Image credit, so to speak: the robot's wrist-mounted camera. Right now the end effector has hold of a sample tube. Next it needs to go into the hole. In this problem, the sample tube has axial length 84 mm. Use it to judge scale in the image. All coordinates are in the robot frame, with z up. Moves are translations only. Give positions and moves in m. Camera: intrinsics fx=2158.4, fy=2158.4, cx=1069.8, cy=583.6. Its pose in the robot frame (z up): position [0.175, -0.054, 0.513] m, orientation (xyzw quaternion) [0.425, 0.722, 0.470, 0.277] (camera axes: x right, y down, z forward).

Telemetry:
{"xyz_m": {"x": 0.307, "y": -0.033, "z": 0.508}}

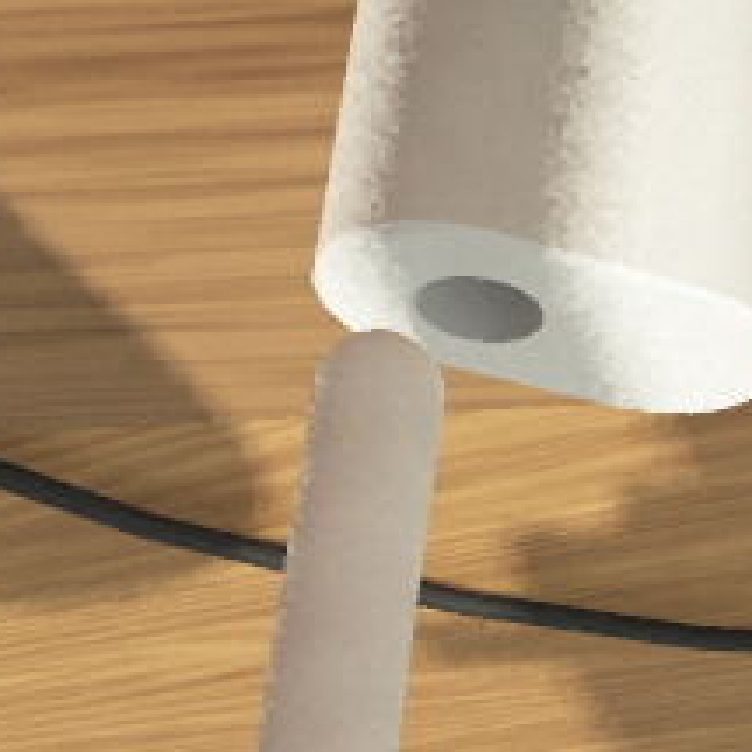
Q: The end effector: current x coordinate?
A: 0.307 m
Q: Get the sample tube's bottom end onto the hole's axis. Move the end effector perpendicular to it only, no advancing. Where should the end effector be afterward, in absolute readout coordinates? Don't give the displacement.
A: {"x": 0.317, "y": -0.025, "z": 0.508}
